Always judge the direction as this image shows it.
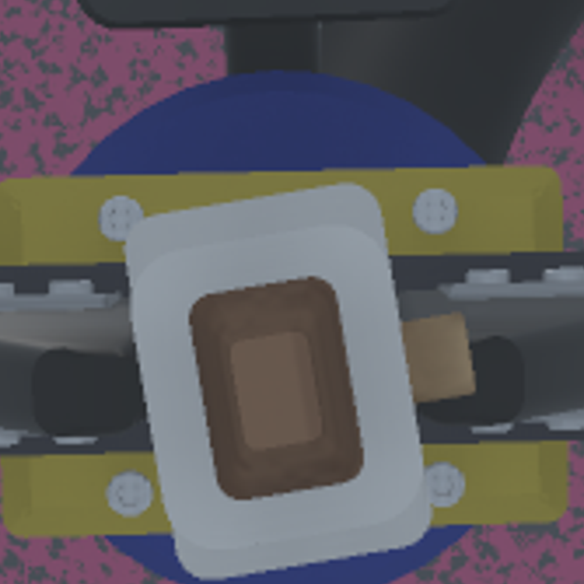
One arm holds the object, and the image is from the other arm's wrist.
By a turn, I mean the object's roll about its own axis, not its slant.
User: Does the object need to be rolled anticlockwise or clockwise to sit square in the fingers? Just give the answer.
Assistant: Clockwise
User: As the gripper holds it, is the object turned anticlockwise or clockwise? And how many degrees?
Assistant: 8° anticlockwise
